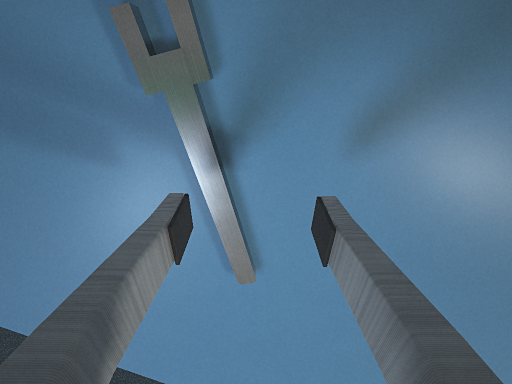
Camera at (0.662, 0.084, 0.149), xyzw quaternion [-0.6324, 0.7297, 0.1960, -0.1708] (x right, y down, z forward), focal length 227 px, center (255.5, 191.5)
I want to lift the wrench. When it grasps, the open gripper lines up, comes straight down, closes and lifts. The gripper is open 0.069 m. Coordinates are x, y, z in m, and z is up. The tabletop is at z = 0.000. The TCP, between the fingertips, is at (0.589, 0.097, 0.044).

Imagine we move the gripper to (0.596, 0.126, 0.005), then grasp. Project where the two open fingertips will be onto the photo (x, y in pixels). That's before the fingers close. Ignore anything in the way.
(161, 175) and (259, 177)

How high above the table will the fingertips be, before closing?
0.005 m

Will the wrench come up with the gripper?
Yes
